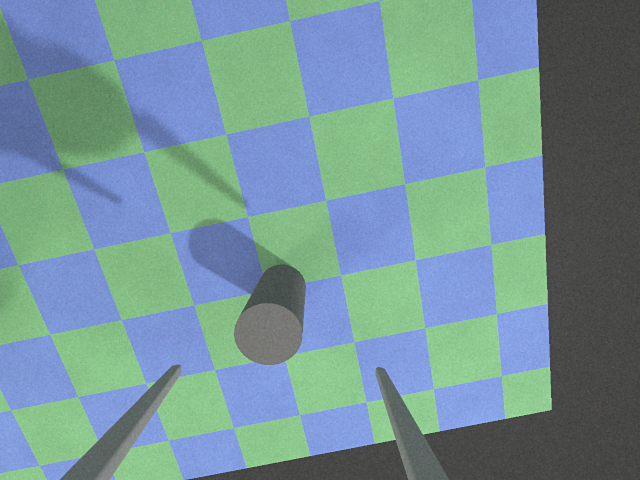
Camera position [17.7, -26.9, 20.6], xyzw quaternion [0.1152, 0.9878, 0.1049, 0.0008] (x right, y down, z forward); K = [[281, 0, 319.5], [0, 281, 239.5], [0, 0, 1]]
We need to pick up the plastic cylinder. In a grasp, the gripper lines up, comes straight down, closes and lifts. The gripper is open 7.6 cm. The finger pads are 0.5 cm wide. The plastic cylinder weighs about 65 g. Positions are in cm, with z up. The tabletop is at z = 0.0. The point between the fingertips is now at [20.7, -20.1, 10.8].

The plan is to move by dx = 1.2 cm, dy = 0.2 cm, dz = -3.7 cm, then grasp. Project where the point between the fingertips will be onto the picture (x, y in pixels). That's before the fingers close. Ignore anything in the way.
[267, 331]

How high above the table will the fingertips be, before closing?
7.1 cm

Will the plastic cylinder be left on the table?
Yes.

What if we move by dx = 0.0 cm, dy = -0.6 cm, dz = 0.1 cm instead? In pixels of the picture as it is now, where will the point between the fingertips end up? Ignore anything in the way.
[275, 359]

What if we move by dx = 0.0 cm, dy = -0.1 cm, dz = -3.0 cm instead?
[285, 328]
